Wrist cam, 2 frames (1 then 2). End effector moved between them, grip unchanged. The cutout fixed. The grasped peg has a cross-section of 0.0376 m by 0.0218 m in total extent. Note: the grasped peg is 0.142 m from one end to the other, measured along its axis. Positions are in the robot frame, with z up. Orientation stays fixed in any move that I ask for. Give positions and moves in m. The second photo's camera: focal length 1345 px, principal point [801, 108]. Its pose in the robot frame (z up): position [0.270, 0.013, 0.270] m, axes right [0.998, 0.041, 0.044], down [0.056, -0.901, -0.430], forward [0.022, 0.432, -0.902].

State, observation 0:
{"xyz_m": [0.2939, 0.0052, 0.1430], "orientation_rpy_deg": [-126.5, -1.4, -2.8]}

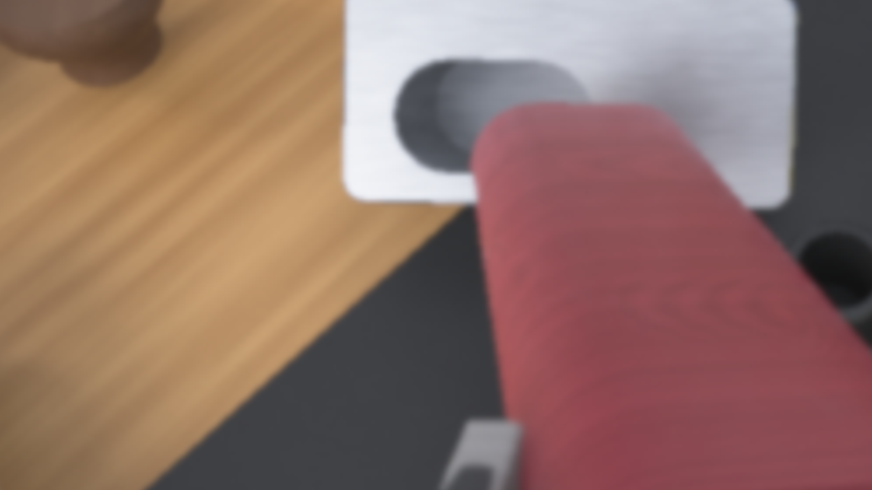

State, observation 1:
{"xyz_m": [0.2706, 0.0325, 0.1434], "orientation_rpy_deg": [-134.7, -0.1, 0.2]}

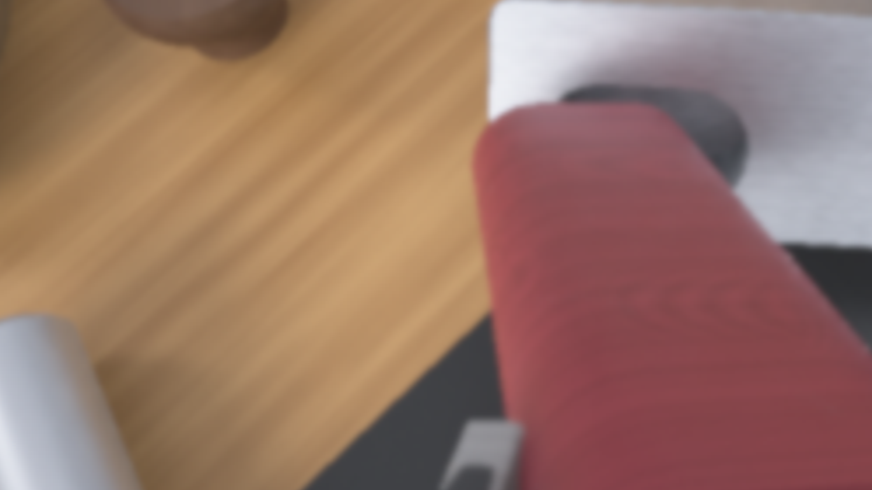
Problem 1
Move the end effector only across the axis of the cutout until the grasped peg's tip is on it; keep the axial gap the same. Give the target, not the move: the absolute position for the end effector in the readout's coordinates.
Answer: [0.2799, 0.0330, 0.1438]

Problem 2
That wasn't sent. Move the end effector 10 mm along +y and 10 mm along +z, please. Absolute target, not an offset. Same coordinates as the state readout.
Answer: [0.2706, 0.0425, 0.1534]
